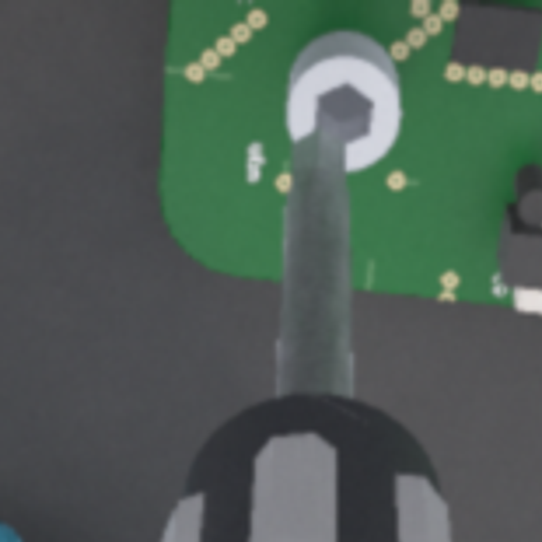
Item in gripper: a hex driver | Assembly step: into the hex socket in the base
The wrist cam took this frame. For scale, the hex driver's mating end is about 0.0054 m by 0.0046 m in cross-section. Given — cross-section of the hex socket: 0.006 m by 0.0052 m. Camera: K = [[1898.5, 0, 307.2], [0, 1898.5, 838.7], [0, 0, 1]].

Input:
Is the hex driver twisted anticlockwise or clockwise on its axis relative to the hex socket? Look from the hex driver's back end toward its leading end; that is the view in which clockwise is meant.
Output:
Anticlockwise

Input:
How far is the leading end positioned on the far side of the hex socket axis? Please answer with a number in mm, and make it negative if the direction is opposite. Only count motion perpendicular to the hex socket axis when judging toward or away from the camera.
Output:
1

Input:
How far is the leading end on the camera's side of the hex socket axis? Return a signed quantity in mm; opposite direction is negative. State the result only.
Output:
-1

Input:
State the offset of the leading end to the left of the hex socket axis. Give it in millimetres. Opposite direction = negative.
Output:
2

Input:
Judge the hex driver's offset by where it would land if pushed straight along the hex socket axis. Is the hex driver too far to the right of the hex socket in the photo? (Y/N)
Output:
N

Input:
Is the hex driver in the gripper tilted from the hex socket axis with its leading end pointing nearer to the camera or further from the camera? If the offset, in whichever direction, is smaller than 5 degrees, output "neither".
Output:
neither

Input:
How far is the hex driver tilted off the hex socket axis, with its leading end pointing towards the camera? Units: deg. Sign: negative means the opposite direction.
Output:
0
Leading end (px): (318, 156)
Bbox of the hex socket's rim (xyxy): [314, 83, 373, 146]
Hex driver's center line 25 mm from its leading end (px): (316, 271)
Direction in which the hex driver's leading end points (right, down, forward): [0.01, -0.64, 0.77]
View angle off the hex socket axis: 19 degrees

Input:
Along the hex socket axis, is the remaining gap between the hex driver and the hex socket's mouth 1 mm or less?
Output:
No
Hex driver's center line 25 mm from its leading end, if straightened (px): (316, 271)
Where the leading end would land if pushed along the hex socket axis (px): (319, 125)
